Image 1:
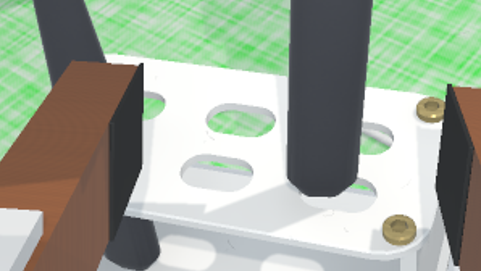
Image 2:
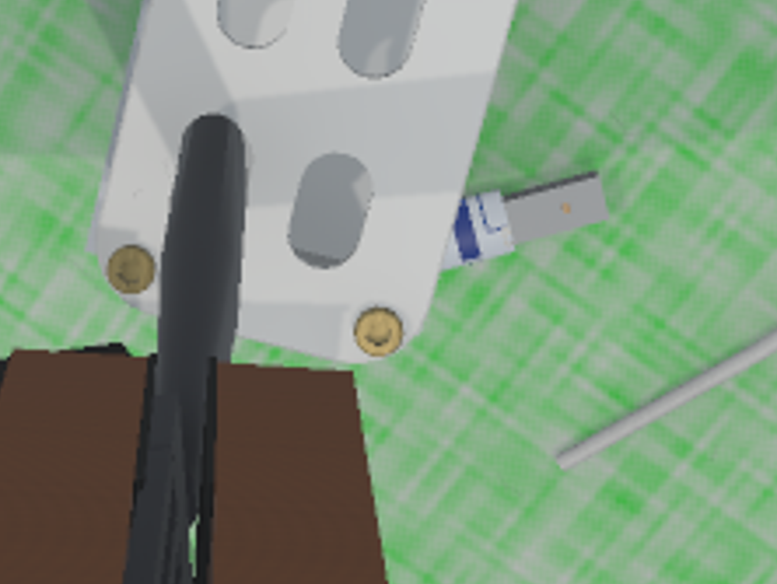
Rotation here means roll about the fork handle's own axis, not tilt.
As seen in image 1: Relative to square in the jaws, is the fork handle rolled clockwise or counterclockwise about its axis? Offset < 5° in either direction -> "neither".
Counterclockwise
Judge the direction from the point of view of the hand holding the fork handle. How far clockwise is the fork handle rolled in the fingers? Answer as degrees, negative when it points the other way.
-8
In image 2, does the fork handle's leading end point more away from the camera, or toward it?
Away
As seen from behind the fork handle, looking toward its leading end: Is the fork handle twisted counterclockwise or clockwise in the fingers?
Counterclockwise
